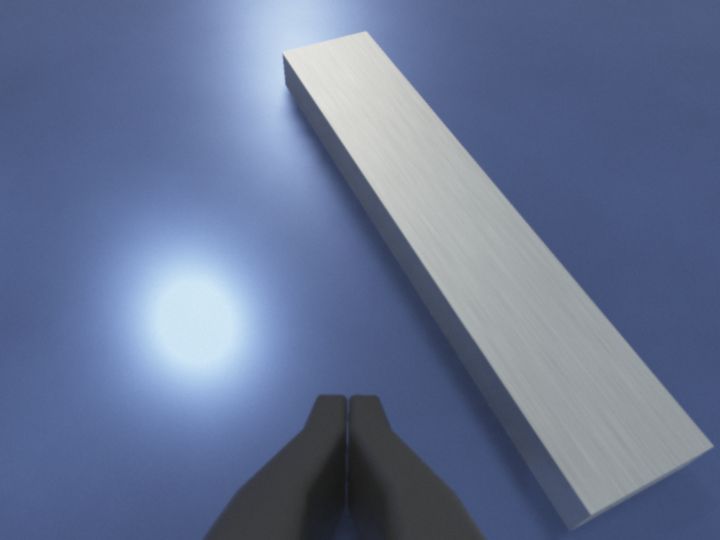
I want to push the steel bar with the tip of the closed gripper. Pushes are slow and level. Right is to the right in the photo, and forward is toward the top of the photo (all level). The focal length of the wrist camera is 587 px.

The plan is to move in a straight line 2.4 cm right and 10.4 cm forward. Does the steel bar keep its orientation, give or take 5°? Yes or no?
No
